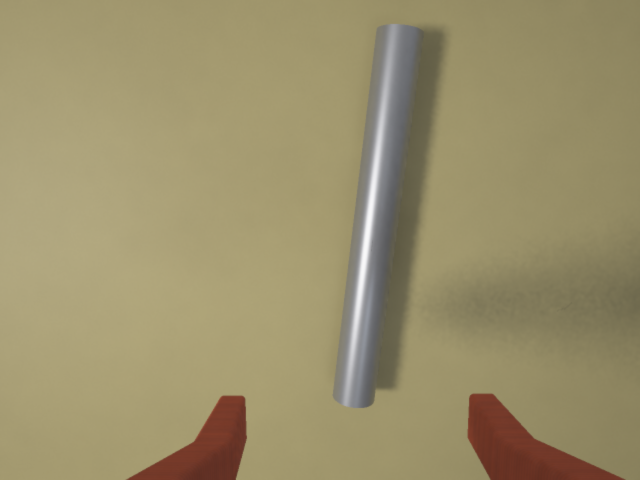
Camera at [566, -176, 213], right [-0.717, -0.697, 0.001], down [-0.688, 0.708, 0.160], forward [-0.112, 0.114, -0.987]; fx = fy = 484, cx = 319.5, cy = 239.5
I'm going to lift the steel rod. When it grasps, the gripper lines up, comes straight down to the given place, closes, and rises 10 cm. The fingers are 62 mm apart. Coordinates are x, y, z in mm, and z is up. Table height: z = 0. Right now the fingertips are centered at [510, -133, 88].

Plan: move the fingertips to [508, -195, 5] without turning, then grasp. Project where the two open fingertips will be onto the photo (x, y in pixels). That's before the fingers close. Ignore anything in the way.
[375, 224] and [518, 223]

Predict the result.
A finger hits the steel rod on the way in.
